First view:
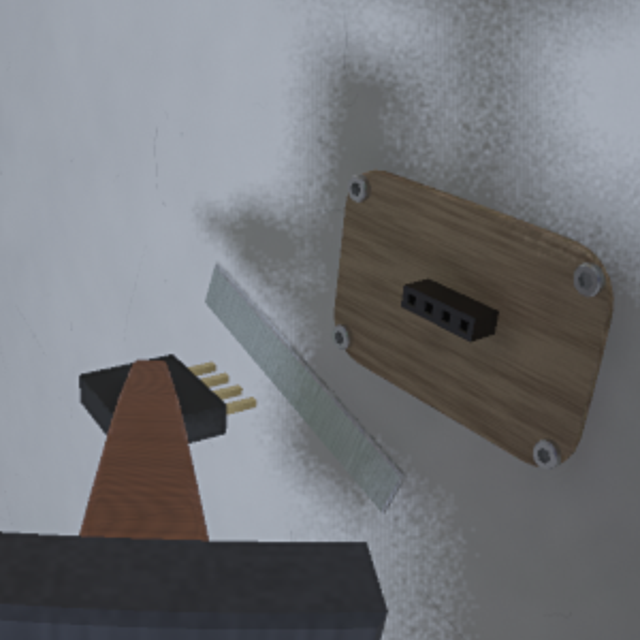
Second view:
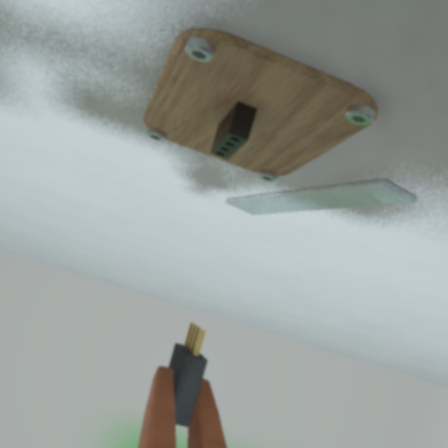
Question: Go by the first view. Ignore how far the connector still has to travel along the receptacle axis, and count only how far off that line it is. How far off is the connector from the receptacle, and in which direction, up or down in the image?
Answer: 2.6 mm down

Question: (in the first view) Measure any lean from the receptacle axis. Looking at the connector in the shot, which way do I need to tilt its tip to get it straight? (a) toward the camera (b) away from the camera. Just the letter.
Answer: b

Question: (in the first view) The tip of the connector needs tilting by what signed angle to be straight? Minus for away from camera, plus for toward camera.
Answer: -6°

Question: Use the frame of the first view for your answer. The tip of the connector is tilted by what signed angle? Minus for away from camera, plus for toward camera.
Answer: +6°

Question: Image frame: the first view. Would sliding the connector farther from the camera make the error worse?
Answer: Yes

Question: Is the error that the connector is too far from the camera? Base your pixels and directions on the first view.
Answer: Yes

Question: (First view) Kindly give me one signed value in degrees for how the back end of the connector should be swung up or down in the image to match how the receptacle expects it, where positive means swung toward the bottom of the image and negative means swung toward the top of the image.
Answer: +2°

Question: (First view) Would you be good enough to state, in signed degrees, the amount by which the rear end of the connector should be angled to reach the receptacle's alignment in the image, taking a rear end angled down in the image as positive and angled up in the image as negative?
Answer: +2°
